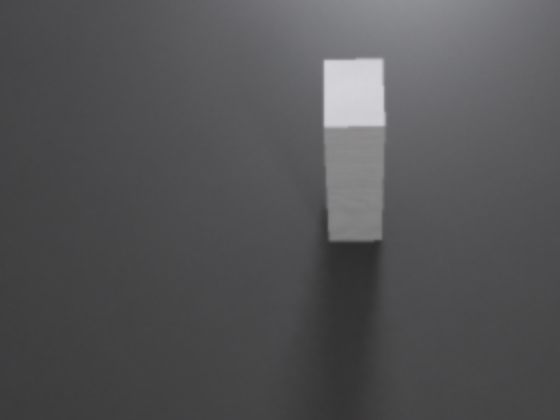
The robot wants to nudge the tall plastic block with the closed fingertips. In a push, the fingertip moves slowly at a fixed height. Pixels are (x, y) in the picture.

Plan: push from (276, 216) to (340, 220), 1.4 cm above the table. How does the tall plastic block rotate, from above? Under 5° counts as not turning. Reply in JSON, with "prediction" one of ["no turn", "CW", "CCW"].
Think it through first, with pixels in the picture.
In the picture, it goes mostly right.
The center of mass is at (354, 155). Projected to the push's height, it's at (354, 194).
The push's line passes below the center of mass.
Pushing right, below the center of mass, turns it counterclockwise.
Answer: {"prediction": "CCW"}
